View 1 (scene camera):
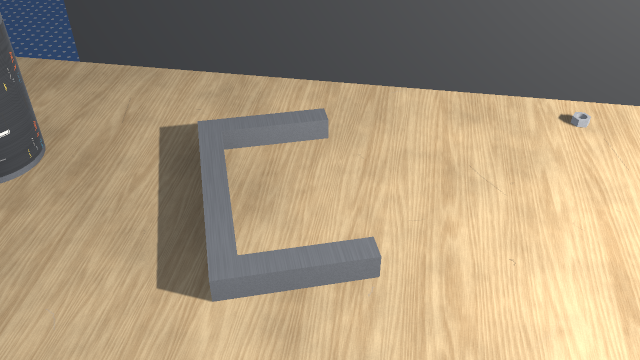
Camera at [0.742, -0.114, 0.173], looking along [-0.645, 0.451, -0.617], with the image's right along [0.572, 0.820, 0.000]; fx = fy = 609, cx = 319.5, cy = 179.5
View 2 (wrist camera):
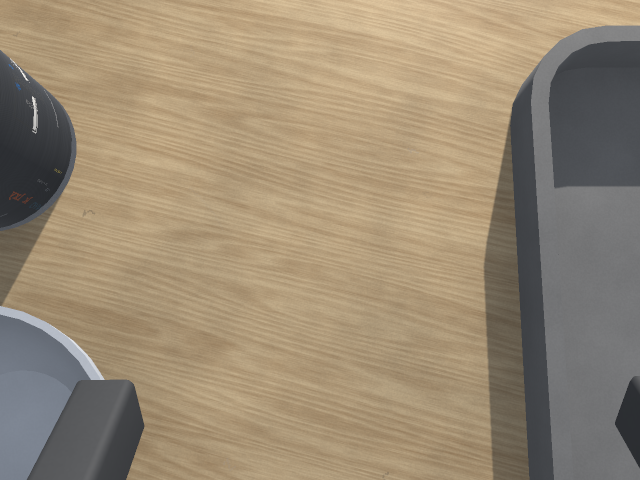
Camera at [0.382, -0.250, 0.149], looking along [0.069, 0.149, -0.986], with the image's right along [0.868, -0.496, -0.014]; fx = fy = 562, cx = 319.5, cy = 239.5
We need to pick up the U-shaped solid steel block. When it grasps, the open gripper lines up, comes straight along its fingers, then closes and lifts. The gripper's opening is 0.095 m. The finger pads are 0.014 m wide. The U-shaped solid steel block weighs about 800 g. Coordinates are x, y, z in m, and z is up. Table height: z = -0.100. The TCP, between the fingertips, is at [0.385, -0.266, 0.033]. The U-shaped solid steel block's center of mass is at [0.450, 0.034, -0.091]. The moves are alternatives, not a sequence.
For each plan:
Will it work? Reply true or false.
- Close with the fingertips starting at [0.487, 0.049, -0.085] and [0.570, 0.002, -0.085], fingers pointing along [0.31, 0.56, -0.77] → false
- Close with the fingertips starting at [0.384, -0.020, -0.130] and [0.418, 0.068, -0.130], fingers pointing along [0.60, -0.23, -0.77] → false
